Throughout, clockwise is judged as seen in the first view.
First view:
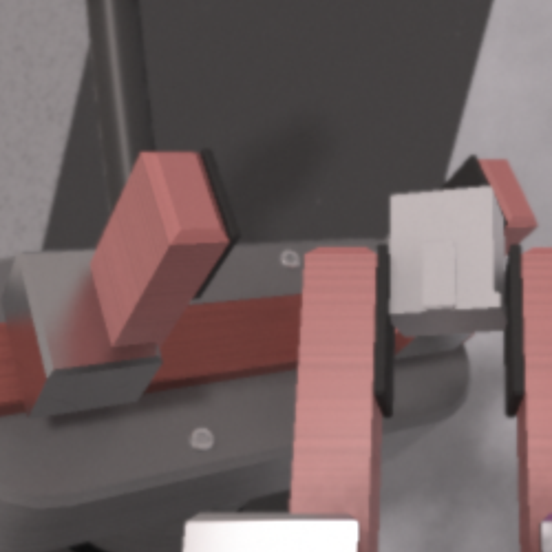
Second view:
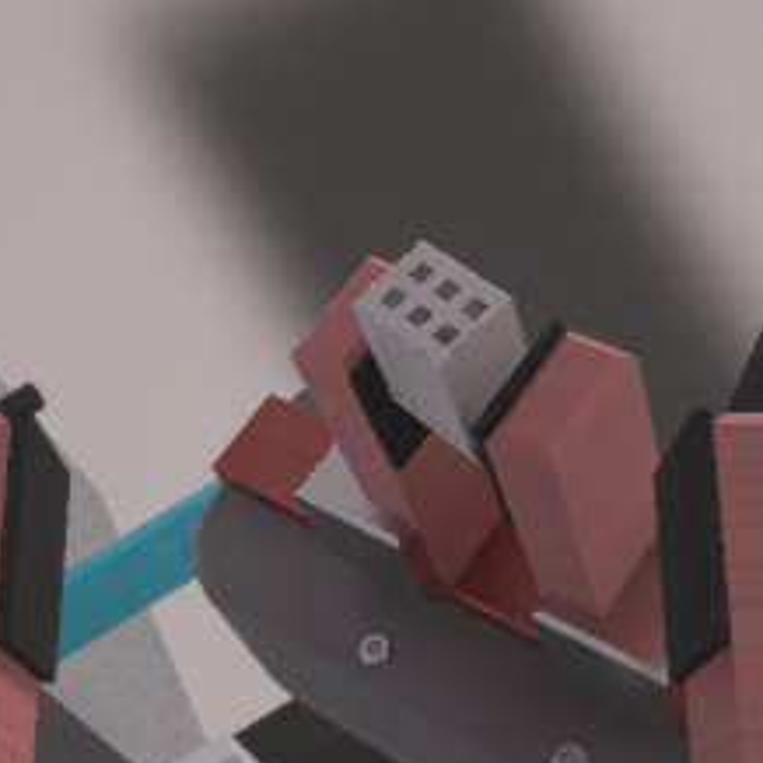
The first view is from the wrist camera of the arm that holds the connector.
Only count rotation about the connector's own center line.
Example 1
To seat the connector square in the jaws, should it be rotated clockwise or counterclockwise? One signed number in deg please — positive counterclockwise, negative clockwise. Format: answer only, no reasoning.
-12
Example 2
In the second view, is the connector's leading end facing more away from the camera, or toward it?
toward
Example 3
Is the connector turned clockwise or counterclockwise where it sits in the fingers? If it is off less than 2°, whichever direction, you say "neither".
counterclockwise
